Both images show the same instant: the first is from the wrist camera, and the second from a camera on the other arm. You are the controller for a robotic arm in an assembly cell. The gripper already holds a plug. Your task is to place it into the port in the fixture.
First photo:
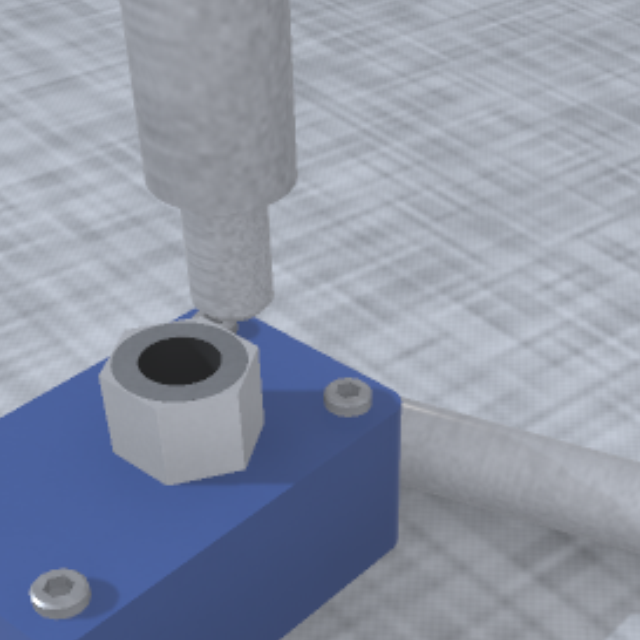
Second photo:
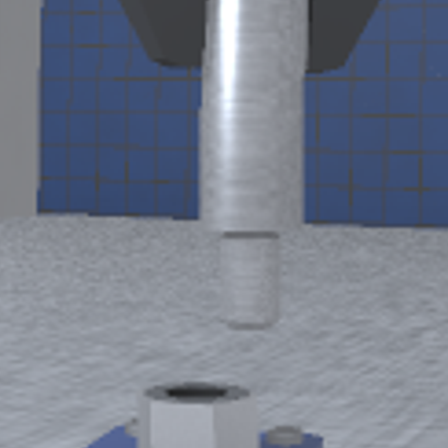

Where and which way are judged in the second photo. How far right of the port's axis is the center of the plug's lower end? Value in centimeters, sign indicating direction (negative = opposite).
0.77
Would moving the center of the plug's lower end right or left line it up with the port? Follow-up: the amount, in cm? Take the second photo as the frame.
left, 0.77 cm
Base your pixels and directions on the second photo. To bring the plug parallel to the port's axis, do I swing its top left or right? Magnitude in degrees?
0°
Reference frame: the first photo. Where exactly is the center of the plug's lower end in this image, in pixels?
(233, 305)
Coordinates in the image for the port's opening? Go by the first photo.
(179, 360)
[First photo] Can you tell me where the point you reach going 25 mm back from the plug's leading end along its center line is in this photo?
(210, 56)
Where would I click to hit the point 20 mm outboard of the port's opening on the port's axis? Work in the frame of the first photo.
(157, 189)
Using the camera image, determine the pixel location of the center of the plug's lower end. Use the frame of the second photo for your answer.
(250, 327)
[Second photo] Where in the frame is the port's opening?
(196, 392)
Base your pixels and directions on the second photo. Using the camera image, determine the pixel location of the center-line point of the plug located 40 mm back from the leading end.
(253, 40)
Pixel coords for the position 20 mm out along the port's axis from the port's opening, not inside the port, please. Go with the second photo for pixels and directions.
(195, 251)
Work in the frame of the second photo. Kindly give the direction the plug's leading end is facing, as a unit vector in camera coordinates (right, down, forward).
[-0.01, 1.00, 0.01]
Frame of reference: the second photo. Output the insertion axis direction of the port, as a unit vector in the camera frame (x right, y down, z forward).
[-0.02, 1.00, 0.02]
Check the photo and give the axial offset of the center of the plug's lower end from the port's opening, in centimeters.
0.93 cm
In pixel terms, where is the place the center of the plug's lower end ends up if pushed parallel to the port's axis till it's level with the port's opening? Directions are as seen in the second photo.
(251, 393)
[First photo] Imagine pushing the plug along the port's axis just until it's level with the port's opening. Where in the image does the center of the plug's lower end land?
(240, 381)
